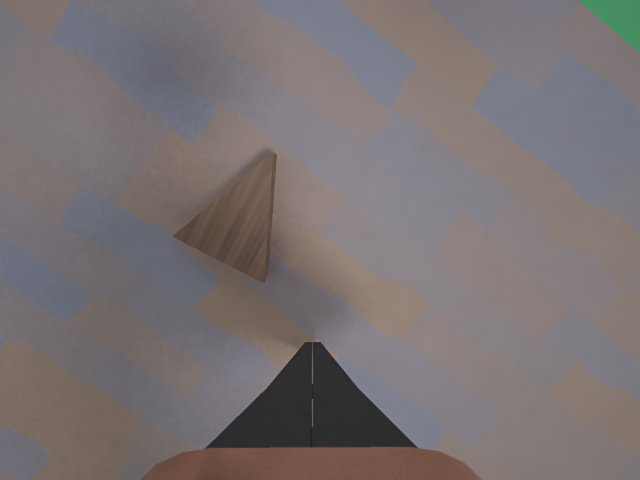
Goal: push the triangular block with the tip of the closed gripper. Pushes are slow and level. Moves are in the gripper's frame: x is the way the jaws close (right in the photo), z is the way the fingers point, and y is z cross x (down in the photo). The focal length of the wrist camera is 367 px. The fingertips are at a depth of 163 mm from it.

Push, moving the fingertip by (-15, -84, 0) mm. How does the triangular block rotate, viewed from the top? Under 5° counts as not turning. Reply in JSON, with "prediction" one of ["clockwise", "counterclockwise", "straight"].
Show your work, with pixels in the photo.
The push goes from (312, 350) to (275, 157).
In the photo, it goes mostly up.
The center of mass is at (239, 223).
The push's line passes right of the center of mass.
Pushing up, right of the center of mass, turns it counterclockwise.
Answer: {"prediction": "counterclockwise"}

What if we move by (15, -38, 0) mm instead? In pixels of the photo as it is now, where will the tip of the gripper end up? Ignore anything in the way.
(347, 266)

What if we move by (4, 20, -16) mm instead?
(322, 414)

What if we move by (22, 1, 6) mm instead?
(361, 345)

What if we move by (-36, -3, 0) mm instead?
(231, 344)
